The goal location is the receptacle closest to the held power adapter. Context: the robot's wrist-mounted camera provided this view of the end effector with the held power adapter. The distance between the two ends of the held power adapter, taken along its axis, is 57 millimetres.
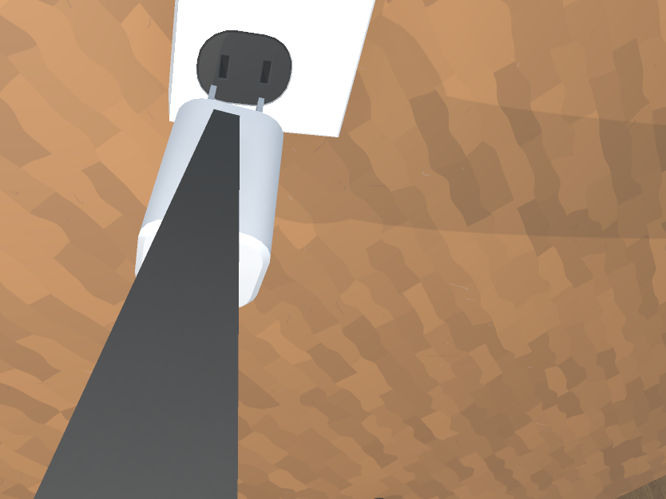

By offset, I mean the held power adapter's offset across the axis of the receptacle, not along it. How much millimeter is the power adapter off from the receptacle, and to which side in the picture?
4.7 mm to the left

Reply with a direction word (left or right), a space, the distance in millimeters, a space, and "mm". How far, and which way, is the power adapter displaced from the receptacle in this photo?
left 4.7 mm

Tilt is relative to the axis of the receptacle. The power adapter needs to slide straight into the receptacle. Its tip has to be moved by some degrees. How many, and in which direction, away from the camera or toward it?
8 degrees, away from the camera.

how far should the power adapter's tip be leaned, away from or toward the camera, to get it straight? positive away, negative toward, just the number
+8°

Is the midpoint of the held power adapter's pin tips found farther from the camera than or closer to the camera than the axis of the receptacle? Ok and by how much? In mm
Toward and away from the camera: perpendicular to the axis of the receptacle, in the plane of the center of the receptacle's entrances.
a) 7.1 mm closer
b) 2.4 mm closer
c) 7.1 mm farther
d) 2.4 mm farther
b

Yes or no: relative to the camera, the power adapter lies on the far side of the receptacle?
No

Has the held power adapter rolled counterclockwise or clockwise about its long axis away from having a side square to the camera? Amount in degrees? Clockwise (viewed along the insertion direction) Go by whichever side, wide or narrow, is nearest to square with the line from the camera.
clockwise, 1°

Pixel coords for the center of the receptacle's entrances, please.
(245, 70)

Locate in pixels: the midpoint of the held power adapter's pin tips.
(236, 100)

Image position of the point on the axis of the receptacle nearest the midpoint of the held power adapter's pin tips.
(255, 103)

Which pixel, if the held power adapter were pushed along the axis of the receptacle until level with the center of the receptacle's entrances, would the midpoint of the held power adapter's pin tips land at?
(228, 66)

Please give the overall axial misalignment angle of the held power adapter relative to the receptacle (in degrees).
17°
